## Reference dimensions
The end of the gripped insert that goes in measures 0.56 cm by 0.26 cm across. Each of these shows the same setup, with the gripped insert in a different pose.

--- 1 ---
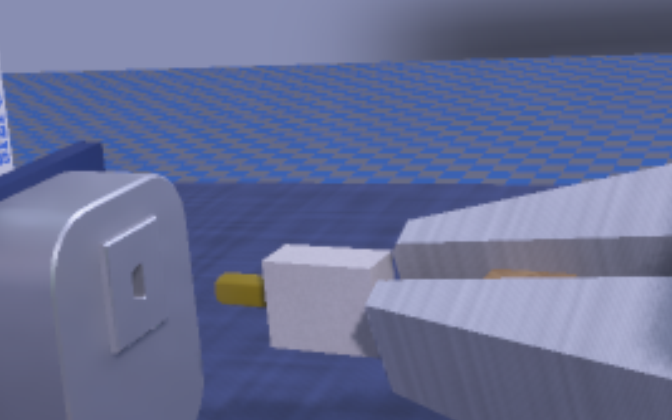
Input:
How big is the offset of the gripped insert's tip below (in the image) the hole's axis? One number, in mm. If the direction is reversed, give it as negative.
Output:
0.1

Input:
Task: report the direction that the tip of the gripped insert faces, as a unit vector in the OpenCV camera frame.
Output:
[-0.87, 0.03, 0.49]

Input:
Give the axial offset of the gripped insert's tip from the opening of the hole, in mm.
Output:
16.0

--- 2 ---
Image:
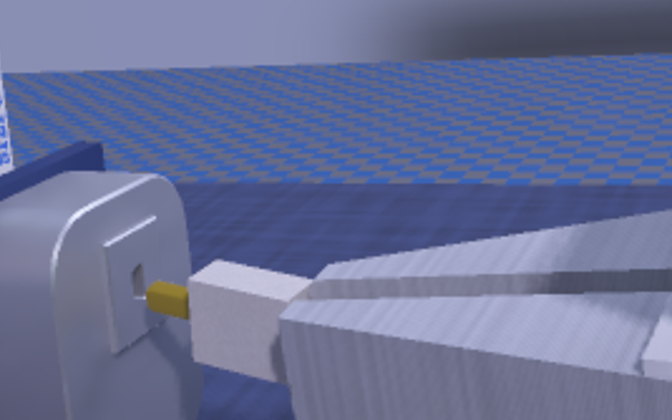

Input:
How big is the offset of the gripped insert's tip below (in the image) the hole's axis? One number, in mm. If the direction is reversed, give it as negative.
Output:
2.2

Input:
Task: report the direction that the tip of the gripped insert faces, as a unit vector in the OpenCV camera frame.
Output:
[-0.84, -0.07, 0.54]

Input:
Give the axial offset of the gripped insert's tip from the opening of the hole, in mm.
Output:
4.3

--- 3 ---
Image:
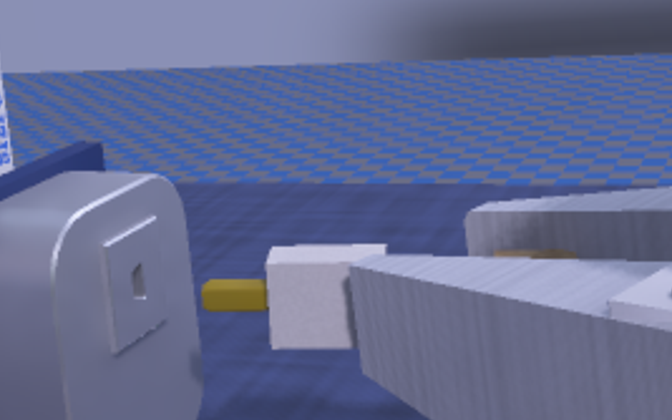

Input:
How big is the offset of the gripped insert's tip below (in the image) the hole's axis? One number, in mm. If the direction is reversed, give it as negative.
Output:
1.6

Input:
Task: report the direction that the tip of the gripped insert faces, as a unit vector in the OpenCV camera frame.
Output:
[-0.99, 0.05, 0.14]

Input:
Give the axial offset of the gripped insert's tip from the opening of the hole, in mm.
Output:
15.1

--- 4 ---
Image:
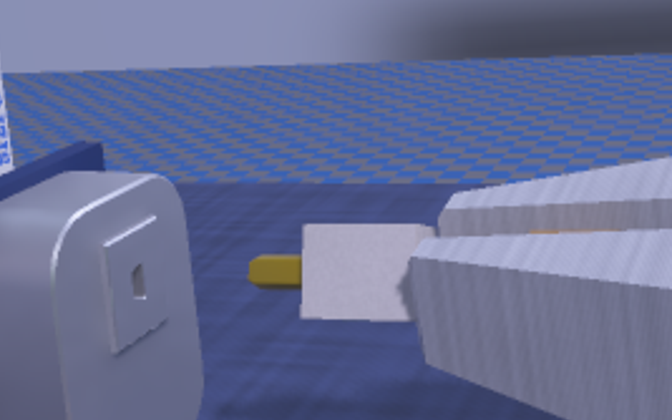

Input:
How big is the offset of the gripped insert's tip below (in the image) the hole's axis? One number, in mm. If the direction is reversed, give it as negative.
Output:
-3.3

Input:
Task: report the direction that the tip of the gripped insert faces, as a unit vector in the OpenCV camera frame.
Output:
[-0.87, 0.09, 0.48]

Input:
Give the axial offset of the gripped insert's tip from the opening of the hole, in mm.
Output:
24.0

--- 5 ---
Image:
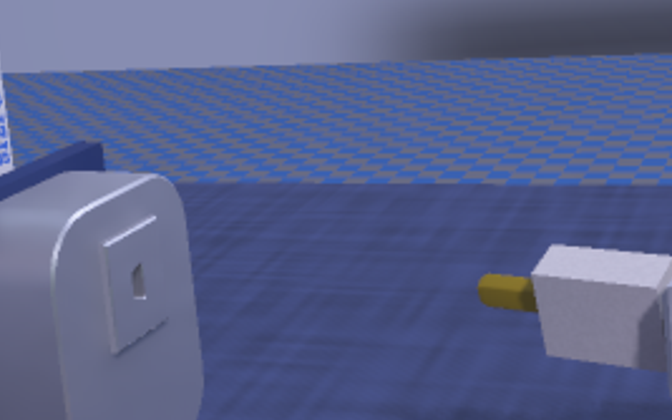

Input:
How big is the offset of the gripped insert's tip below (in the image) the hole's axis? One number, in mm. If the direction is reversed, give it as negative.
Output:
-3.1

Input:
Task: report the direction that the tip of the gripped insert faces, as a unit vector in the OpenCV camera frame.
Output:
[-0.82, 0.01, 0.57]

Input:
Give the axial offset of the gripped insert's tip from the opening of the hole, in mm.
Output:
58.8

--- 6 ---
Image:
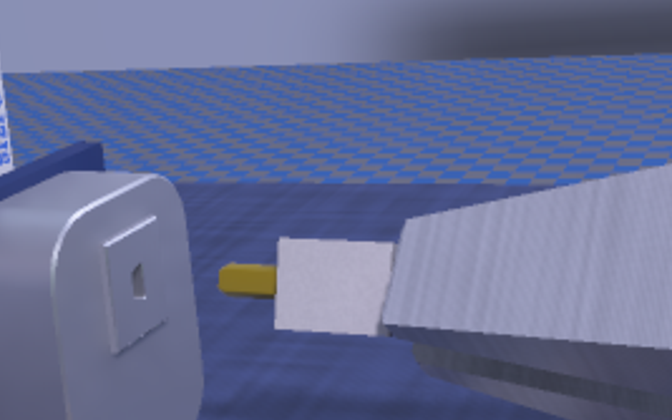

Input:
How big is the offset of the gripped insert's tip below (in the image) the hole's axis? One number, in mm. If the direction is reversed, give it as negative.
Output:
-1.7

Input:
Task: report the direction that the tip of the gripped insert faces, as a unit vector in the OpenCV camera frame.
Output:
[-0.94, 0.02, 0.35]

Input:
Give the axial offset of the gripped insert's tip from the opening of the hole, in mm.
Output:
16.5
